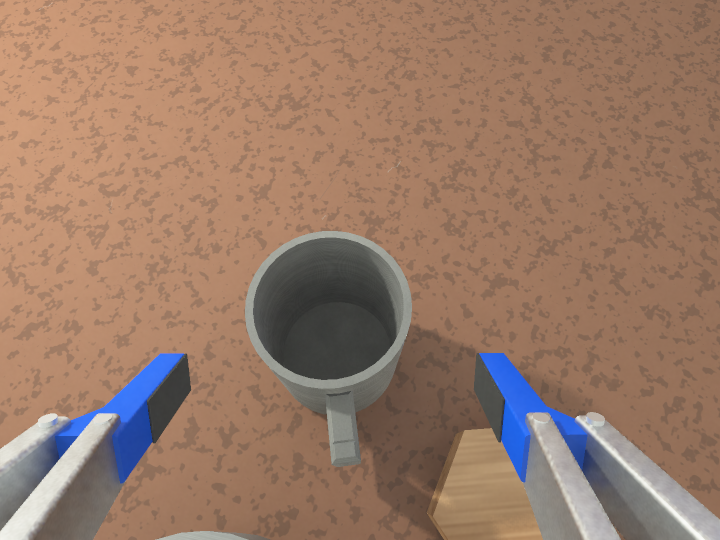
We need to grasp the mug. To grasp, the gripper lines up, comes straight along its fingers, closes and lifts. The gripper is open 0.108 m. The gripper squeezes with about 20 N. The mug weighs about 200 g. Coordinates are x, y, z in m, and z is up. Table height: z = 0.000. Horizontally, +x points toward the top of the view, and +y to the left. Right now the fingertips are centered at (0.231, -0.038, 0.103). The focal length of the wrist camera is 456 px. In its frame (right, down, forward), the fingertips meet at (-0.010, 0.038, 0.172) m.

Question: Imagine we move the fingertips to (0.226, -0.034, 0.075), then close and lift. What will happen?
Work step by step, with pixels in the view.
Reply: Open fingertips: (199, 397) and (450, 396)
Their height above the table: 0.075 m
Way in: clear.
The fingers overlap it by 0.011 m from their tips.
Width at the pads: 0.020 m
Once gripped, the pads press on it head-on.
Weight: about 200 g
Center of mass: (335, 348)
The pads can hold that.
Answer: It's held firmly, and lifts cleanly.
